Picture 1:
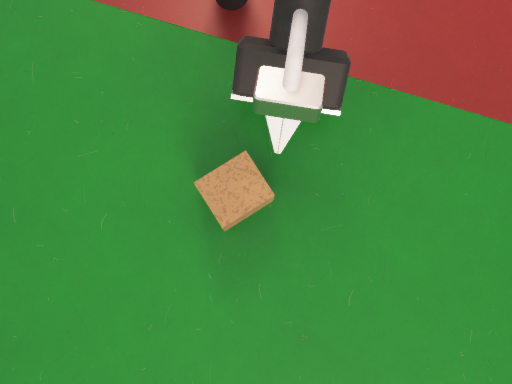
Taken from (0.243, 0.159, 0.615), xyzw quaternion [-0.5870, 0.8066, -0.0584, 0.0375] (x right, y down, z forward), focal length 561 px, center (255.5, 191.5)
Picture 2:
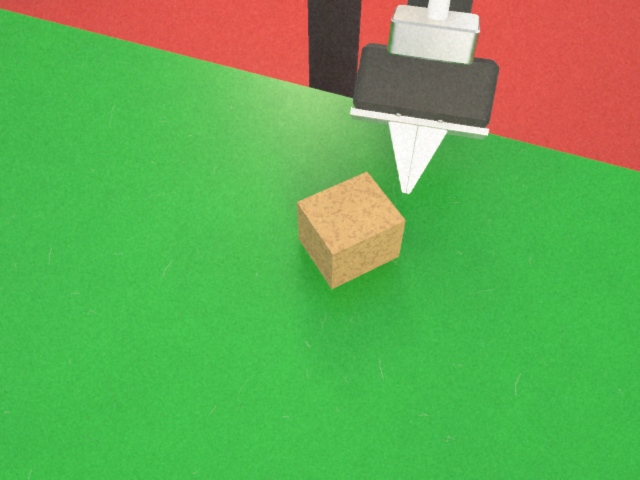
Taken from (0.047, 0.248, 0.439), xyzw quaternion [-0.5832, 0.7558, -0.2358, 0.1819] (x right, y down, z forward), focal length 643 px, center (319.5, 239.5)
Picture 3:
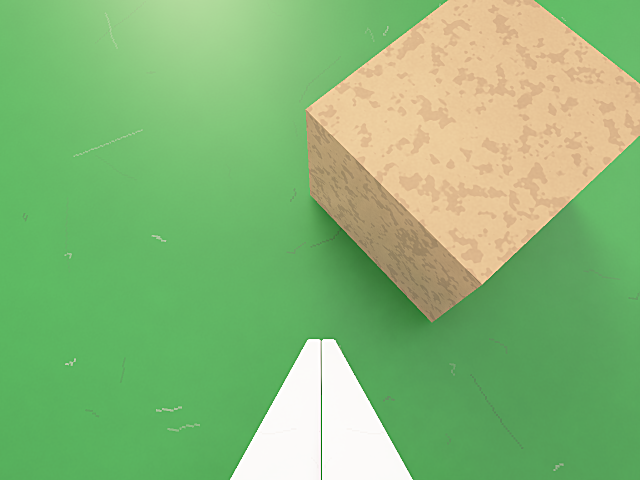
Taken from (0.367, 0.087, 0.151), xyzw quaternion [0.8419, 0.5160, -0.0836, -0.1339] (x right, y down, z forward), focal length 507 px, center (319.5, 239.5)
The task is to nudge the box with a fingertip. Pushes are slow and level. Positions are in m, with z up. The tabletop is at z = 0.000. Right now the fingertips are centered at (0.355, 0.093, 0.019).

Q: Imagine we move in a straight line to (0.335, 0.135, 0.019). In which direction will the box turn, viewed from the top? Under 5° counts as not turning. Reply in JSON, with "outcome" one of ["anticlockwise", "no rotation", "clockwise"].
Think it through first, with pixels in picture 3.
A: The push goes from (321, 350) to (422, 214).
In picture 3, it goes mostly up.
The center of mass is at (459, 158). Projected to the push's height, it's at (454, 167).
The push's line passes through the center of mass.
Pushing up, through the center of mass, slides it with almost no turn.
Answer: {"outcome": "no rotation"}

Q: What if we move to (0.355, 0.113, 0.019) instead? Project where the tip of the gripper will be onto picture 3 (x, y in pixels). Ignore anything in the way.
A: (389, 315)

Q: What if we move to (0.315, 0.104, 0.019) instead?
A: (289, 202)

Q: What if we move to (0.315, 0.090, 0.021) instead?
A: (241, 220)

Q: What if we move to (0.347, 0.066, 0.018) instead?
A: (211, 371)
